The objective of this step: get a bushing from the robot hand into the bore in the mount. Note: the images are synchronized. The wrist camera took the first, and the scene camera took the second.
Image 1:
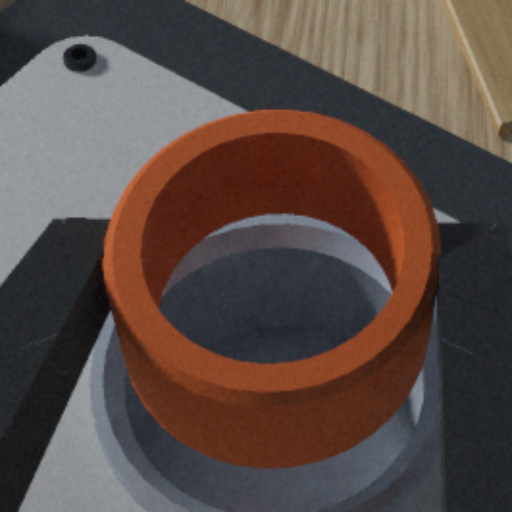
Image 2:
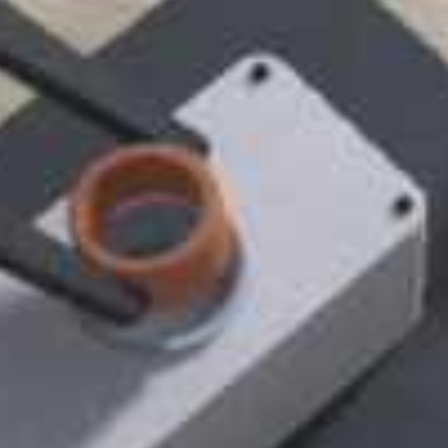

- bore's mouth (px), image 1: (276, 362)
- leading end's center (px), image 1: (277, 316)
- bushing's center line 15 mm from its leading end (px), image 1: (273, 244)
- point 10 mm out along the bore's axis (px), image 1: (275, 311)
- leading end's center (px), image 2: (154, 246)
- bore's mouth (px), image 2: (155, 266)
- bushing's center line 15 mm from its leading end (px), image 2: (144, 208)
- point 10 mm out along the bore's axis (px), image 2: (153, 242)
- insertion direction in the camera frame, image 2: [-0.02, 0.61, 0.79]
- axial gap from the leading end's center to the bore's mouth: 8.8 mm
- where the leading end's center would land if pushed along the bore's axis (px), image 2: (155, 266)
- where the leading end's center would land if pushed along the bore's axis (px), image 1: (277, 360)
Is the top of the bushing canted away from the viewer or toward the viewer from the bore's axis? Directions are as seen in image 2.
away
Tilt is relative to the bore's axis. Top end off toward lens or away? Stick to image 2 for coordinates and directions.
away
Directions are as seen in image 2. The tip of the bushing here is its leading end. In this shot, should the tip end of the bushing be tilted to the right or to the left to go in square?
It should be tilted to the left.
